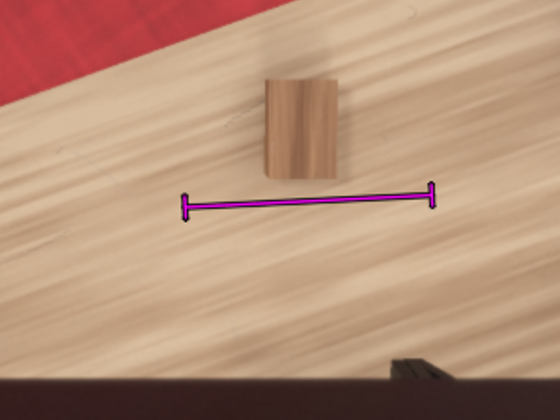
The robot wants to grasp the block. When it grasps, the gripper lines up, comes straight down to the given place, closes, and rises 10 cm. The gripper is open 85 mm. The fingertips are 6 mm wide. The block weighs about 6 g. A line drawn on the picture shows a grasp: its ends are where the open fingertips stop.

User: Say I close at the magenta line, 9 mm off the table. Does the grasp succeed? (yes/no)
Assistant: no
